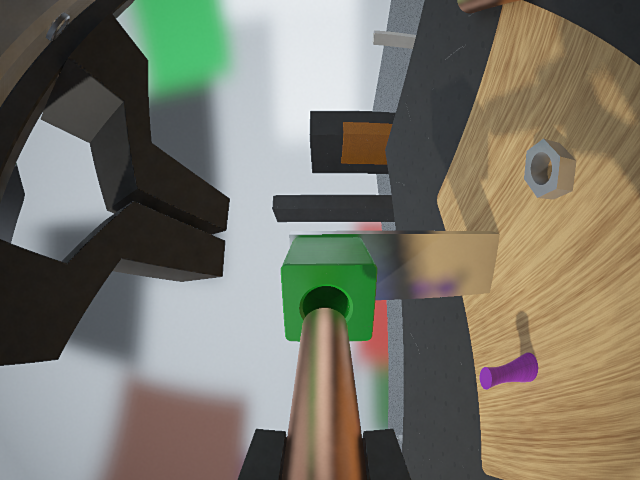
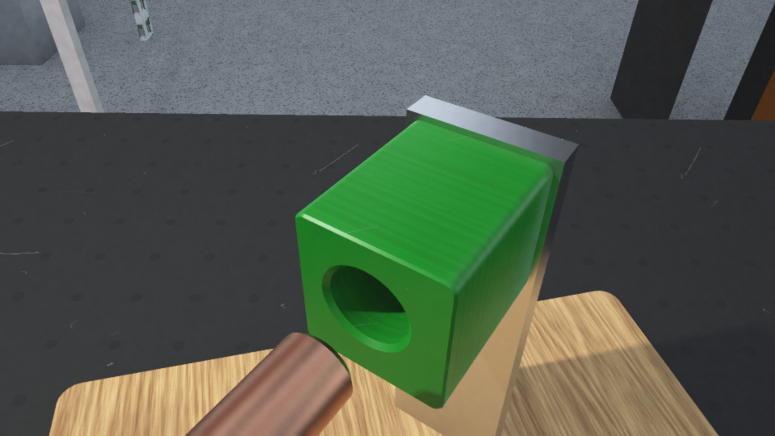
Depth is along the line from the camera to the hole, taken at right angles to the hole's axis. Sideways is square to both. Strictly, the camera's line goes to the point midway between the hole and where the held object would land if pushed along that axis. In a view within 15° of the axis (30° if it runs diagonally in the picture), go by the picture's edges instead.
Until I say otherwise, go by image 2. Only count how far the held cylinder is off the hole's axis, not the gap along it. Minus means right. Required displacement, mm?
1.1 mm
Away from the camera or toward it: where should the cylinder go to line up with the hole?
Away from it
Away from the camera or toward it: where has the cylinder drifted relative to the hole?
Toward it
